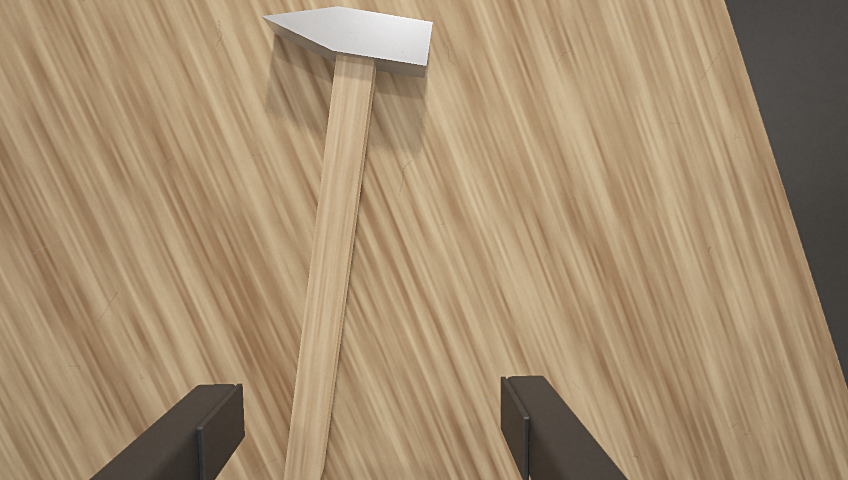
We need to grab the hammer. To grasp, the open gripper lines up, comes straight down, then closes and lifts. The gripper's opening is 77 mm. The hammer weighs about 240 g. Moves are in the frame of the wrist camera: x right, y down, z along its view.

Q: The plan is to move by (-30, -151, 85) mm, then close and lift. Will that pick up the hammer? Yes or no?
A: No

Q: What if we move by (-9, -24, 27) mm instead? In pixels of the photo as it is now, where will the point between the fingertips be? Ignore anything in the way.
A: (358, 311)

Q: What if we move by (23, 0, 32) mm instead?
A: (444, 373)

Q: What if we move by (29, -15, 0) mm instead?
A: (469, 357)

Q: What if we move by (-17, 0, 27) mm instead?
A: (335, 377)

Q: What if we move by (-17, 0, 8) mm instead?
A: (323, 395)

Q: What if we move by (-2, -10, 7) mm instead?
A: (371, 364)

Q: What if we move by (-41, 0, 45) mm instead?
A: (284, 364)

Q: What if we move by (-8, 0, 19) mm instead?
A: (357, 385)
